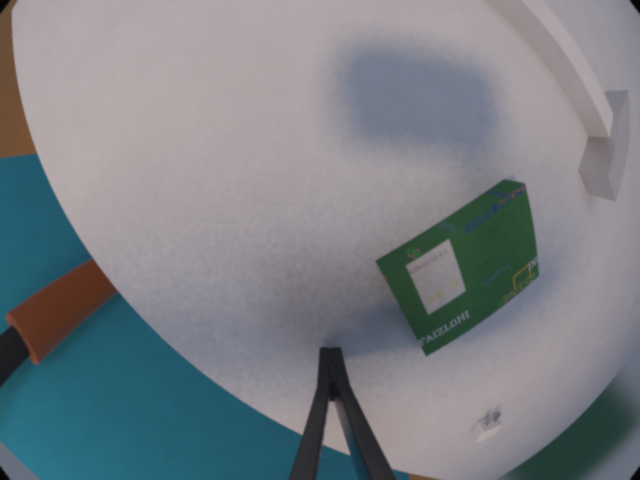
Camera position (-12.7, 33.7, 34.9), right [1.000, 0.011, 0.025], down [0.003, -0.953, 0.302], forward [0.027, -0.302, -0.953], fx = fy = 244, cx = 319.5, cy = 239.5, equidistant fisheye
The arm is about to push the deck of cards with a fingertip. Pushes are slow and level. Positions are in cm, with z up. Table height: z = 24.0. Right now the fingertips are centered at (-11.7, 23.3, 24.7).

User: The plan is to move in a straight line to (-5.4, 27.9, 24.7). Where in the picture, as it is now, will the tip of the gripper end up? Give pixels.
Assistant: (449, 285)

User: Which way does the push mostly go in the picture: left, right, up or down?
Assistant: right

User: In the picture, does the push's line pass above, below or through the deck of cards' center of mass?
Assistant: Through it

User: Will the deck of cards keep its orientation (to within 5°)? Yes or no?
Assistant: Yes
